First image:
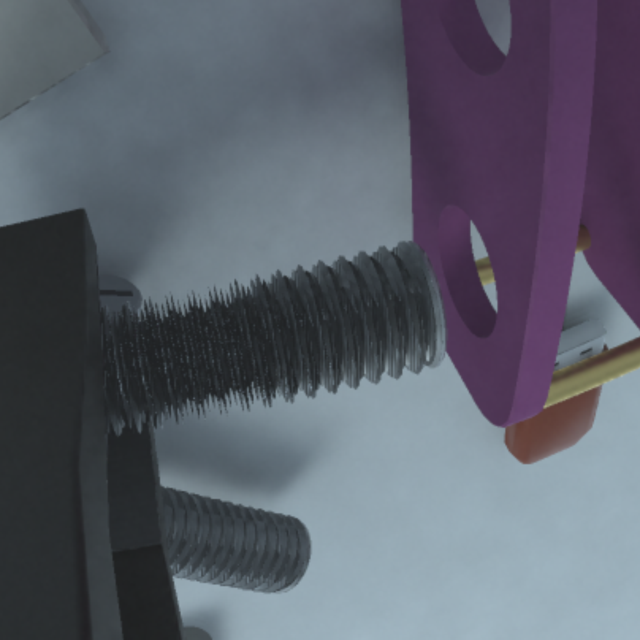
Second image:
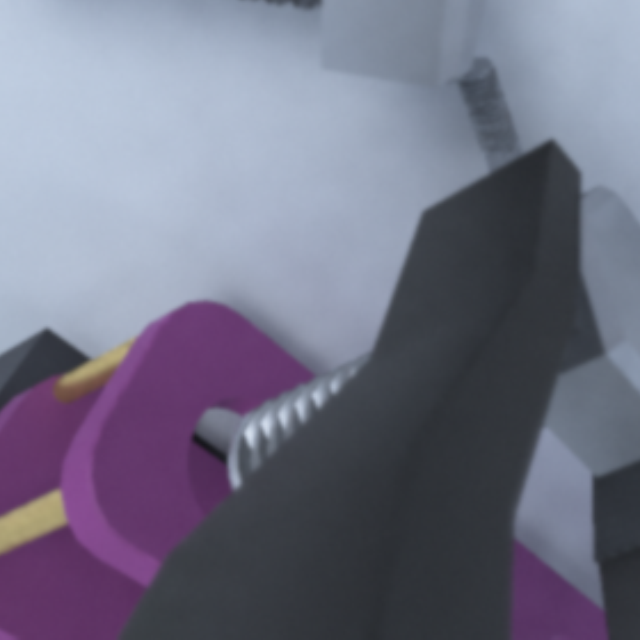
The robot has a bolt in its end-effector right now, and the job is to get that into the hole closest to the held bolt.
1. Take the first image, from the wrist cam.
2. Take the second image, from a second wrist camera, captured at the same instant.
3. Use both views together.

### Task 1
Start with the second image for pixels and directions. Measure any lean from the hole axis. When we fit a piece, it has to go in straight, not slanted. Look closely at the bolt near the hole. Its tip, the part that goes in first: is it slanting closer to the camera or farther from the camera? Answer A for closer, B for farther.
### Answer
A
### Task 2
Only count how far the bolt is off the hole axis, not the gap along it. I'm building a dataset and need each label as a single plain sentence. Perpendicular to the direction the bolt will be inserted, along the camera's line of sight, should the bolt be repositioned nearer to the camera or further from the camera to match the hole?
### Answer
It should be repositioned further from the camera.
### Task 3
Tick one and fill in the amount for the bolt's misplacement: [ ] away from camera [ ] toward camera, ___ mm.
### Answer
Toward camera, 3 mm
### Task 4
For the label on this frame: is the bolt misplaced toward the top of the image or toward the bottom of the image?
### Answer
Bottom
